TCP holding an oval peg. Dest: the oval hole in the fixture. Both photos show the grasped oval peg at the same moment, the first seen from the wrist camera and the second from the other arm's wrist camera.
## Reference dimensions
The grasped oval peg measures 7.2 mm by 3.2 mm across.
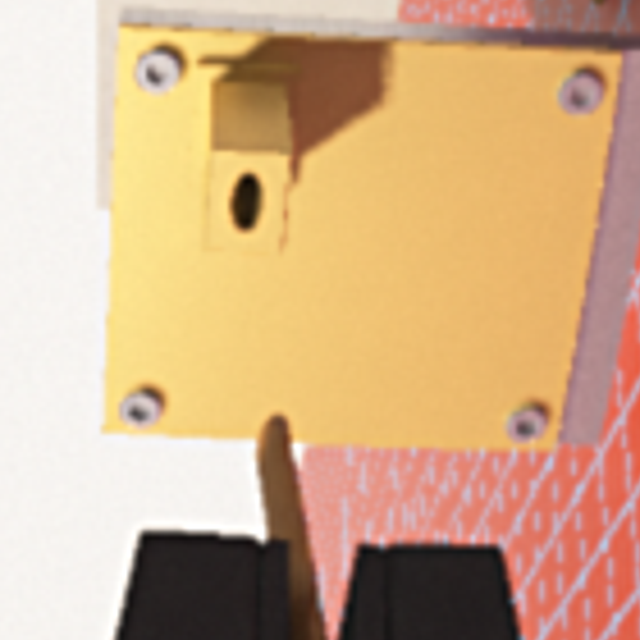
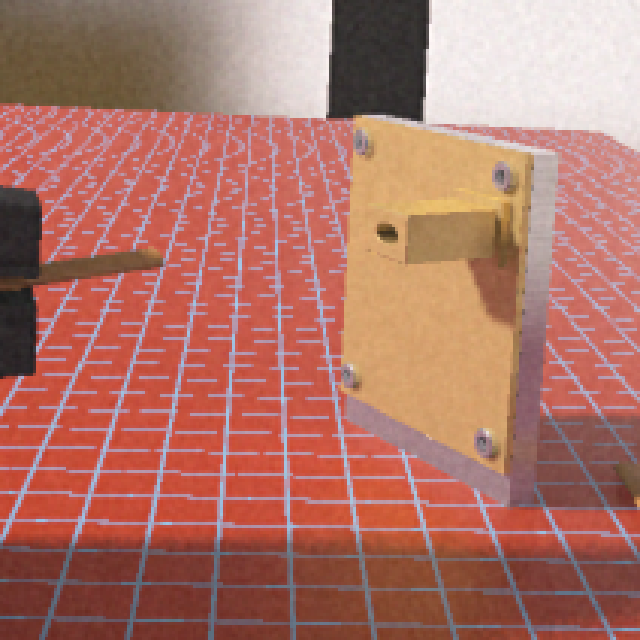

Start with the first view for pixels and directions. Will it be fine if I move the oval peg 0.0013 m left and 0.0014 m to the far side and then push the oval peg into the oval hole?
No. That move goes the wrong way. Swing the oval peg's tail end 4 deg left, pivoting on its tip. Roll it 6 deg counterclockwise, as seen from its tail end. Move the oval peg 0.0013 m left and 0.0014 m to the near side. Then push it straight in.
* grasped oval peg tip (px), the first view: [272, 444]
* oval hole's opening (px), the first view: [247, 202]
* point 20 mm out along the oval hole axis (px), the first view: [250, 280]
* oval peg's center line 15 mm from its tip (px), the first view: [288, 541]
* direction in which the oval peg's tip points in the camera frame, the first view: [-0.02, -0.32, 0.95]
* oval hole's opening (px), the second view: [386, 233]
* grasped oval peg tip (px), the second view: [156, 257]
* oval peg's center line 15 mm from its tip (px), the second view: [79, 268]
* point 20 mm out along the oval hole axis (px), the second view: [302, 240]
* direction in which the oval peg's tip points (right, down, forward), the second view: [0.84, -0.10, 0.54]
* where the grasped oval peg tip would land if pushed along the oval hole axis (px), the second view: [382, 239]
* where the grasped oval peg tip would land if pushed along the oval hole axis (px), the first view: [259, 212]
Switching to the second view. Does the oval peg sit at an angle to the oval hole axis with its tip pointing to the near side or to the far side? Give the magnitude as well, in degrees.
1 deg to the near side
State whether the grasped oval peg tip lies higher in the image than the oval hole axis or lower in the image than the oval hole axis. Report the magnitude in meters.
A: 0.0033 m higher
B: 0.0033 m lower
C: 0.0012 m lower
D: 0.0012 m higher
C
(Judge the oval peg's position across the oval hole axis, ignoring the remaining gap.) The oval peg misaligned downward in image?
Yes
